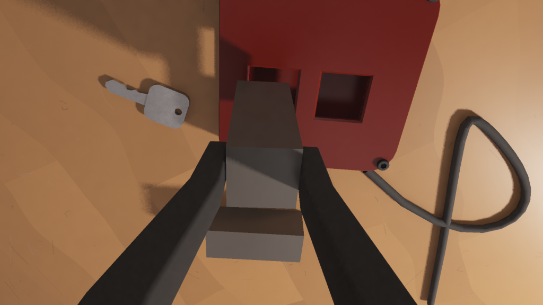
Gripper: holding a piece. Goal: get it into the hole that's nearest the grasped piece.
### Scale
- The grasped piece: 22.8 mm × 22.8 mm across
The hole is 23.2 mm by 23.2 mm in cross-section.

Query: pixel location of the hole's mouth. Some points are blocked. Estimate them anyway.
[272, 92]

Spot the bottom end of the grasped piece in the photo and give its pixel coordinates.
[262, 105]

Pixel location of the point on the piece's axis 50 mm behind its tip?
[262, 163]

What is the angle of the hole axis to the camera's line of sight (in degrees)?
21 degrees

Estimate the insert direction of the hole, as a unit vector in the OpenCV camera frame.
[0.01, -0.51, 0.86]

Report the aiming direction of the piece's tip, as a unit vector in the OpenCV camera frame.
[-0.03, -0.51, 0.86]

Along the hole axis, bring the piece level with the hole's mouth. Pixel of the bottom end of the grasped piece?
[262, 97]

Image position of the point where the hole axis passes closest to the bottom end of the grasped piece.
[272, 100]

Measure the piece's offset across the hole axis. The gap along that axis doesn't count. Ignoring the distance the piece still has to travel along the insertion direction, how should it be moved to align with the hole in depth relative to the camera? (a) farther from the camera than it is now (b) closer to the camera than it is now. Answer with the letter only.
b

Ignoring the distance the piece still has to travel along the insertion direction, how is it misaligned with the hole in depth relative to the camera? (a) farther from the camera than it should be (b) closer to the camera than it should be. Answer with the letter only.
a

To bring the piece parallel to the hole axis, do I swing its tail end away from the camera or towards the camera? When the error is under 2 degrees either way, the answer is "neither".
neither

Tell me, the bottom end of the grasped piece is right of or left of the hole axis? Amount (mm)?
Left, 4.5 mm

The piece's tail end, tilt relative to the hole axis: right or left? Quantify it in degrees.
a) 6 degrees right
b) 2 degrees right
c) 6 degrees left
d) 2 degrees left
b

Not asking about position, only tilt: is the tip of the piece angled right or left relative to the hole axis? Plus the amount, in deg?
Left, 2 degrees
